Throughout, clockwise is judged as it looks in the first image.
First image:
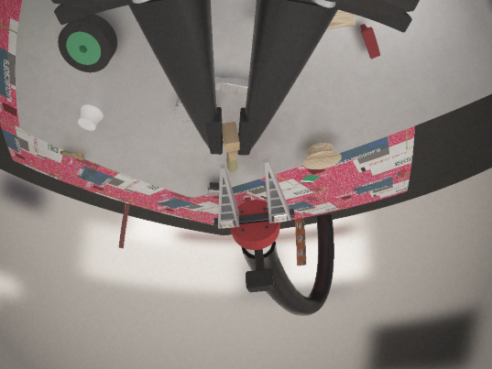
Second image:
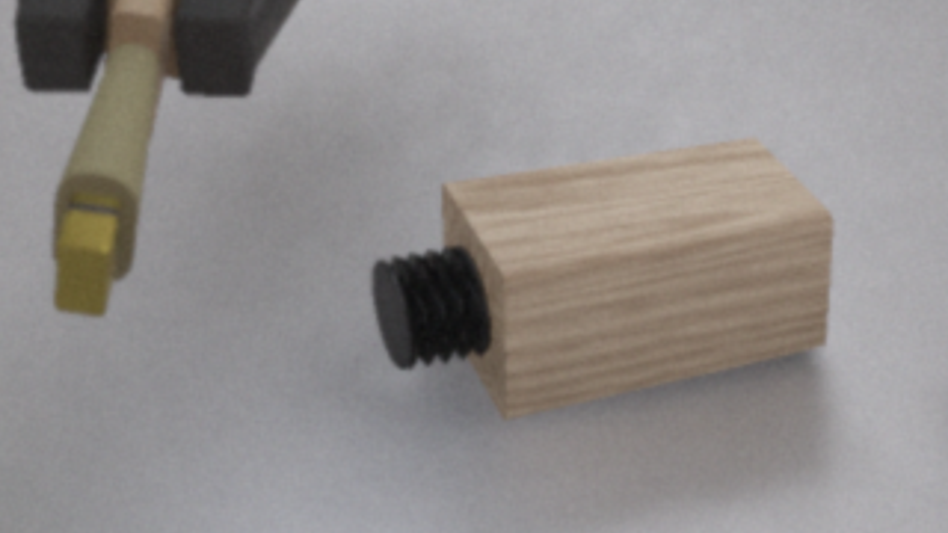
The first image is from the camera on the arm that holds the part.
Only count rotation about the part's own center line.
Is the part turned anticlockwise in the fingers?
yes
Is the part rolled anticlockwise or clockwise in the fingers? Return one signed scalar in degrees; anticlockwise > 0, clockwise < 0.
9.5
